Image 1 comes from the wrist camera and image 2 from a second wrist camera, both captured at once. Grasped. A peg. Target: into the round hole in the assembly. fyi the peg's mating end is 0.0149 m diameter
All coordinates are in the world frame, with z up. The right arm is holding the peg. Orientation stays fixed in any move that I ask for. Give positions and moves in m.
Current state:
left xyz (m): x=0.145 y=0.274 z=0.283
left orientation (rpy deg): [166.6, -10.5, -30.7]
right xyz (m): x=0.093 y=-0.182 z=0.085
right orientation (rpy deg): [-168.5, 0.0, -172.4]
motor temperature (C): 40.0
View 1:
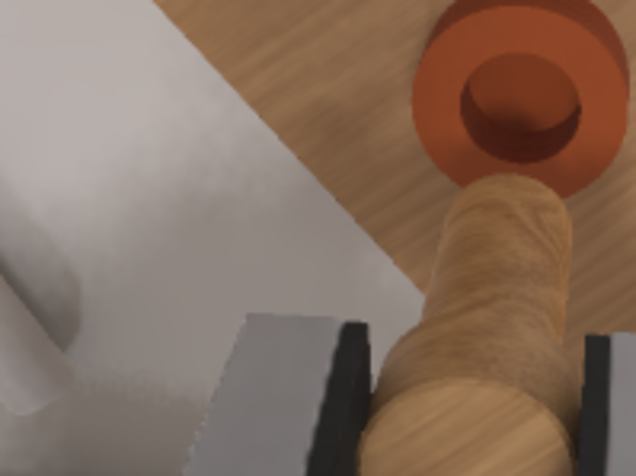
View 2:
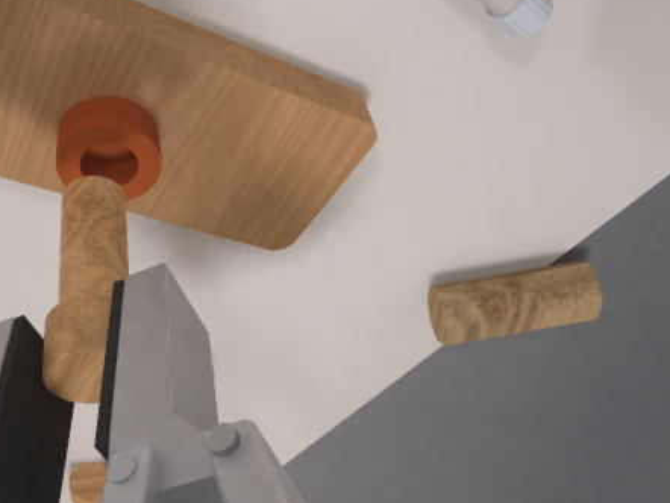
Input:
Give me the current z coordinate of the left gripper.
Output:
0.283 m
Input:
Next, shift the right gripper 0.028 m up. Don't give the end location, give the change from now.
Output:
x=0.000 y=0.000 z=0.028
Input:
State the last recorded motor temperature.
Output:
40.0 C
